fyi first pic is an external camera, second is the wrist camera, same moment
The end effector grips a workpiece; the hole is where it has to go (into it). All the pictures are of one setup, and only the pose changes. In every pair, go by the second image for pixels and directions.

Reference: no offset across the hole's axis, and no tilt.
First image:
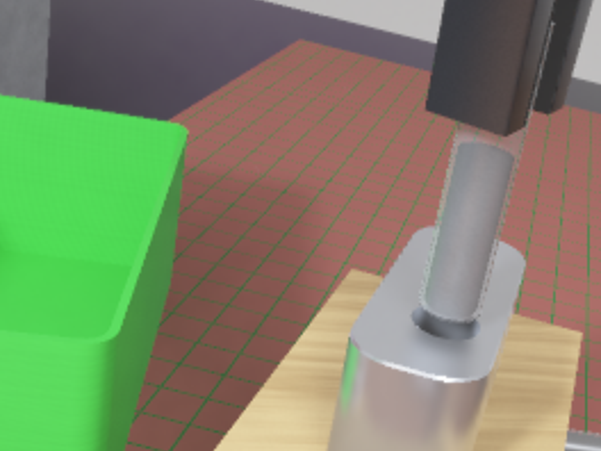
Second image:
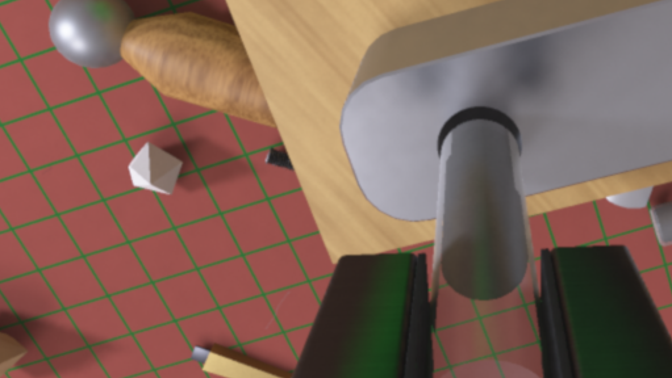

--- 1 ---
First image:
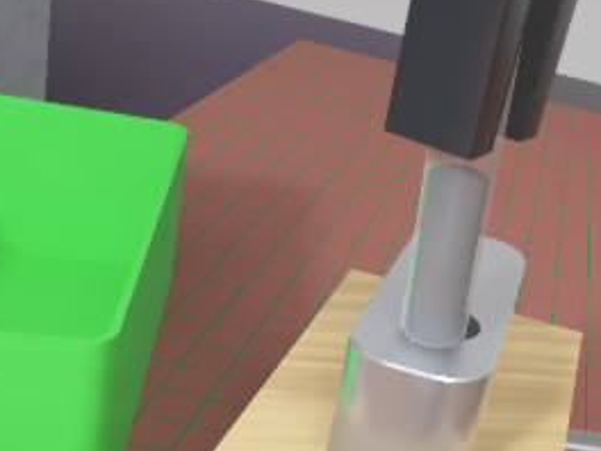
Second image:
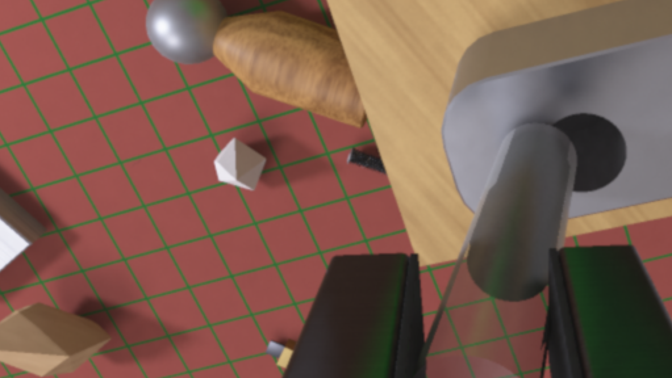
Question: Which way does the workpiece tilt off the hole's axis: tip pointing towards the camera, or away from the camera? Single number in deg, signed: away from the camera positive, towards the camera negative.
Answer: 1
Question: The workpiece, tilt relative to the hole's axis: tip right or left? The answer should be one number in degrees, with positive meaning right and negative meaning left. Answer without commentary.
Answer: 7
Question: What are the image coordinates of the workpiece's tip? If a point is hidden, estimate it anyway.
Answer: (538, 157)
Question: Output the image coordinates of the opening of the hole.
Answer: (582, 153)
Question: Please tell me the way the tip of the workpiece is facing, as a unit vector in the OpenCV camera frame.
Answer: [0.17, -0.38, 0.91]
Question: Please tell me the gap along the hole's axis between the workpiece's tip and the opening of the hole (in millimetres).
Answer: 0.9 mm

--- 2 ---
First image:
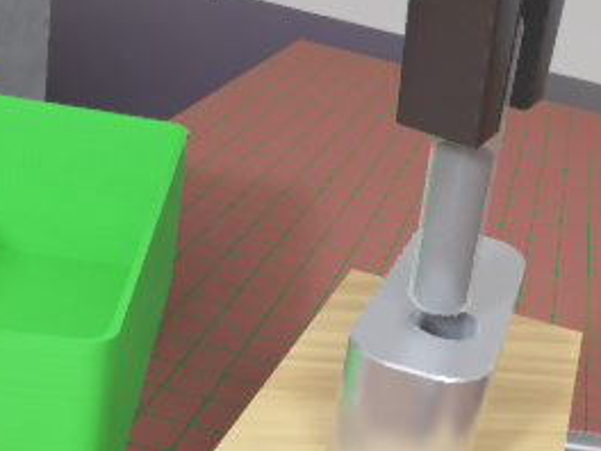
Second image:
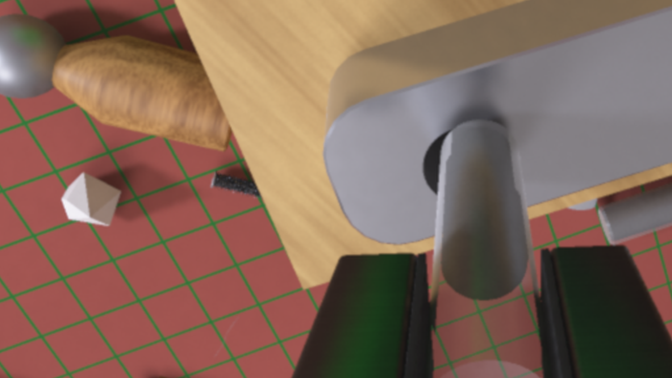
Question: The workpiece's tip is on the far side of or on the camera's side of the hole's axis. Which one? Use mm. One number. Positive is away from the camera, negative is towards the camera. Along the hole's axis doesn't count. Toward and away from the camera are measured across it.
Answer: -2.9
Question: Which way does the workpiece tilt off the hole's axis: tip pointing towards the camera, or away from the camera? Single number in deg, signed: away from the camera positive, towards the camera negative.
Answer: 2
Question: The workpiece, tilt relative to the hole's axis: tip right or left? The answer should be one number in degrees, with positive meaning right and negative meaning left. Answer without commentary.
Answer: 7
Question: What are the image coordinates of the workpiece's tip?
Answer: (480, 153)
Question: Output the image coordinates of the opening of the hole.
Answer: (465, 165)
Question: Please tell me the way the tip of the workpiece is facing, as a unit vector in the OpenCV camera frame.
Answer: [-0.02, -0.39, 0.92]
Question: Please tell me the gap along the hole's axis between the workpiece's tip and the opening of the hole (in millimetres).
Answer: 2.9 mm

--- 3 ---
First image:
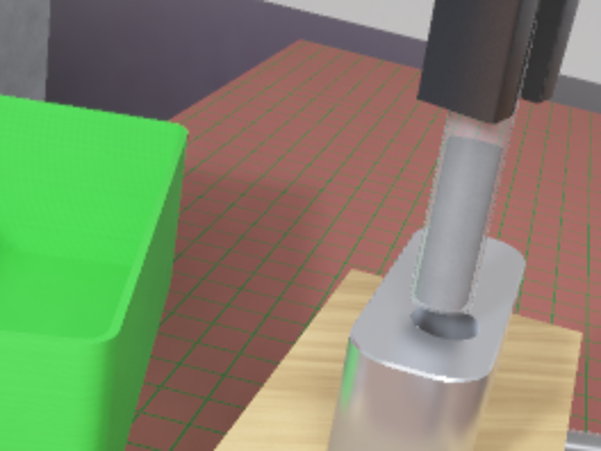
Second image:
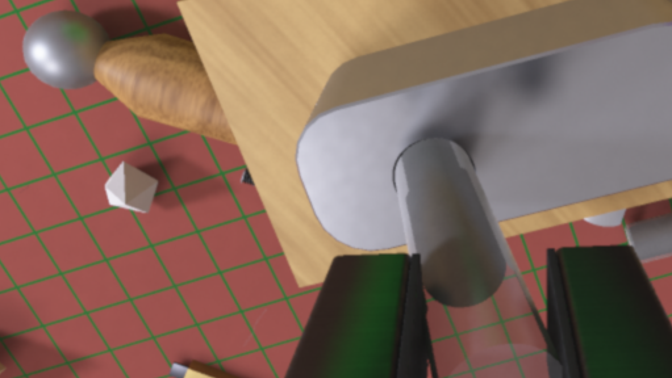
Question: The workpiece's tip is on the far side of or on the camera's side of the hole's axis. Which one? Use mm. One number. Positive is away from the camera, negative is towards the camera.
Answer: -2.4
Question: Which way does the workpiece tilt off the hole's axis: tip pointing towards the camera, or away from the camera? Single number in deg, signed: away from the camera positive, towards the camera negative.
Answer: 5
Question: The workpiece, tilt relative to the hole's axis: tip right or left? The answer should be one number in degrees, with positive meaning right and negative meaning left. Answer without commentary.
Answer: -8
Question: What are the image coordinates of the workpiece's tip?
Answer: (433, 172)
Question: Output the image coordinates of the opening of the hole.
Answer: (434, 176)
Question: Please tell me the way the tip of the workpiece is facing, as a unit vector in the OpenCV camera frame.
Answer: [-0.17, -0.32, 0.93]
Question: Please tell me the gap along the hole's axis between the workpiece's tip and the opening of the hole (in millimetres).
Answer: 3.2 mm

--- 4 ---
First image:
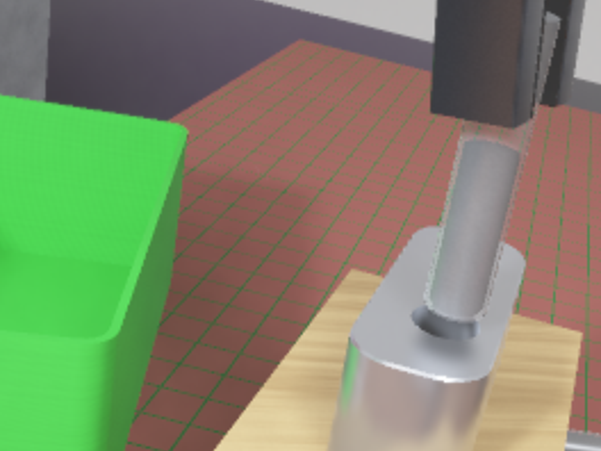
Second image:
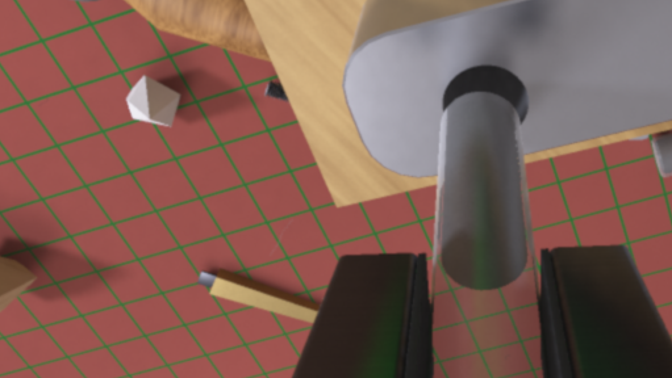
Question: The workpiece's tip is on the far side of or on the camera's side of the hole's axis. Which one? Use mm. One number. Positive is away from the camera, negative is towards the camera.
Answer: 1.6
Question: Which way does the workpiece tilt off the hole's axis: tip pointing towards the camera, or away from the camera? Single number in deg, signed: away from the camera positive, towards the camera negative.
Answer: 0
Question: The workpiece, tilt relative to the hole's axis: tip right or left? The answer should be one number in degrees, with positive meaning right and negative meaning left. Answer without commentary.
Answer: 0
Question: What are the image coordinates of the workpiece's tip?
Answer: (480, 124)
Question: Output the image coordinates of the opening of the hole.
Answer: (485, 104)
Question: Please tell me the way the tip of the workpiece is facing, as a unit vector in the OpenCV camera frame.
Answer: [-0.02, -0.51, 0.86]
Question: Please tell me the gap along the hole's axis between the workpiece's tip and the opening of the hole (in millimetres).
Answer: 4.6 mm
